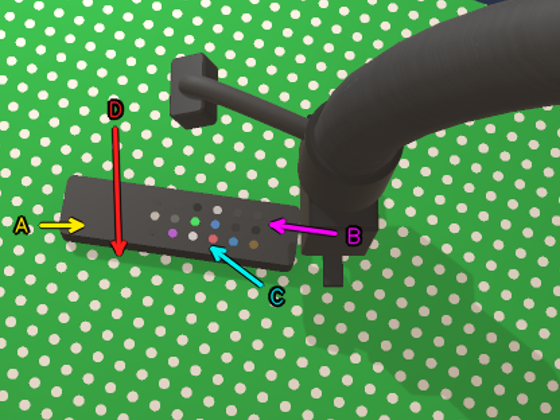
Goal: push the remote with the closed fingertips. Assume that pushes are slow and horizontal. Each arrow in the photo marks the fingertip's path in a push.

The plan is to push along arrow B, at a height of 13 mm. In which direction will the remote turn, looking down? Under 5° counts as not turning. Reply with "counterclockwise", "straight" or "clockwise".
straight
